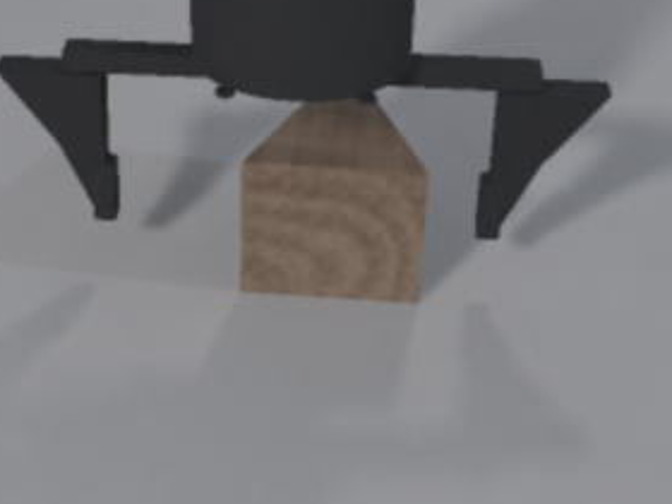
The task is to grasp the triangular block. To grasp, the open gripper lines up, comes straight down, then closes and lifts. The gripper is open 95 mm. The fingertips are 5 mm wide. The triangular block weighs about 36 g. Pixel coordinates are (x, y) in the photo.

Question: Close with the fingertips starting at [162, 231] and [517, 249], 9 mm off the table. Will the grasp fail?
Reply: No
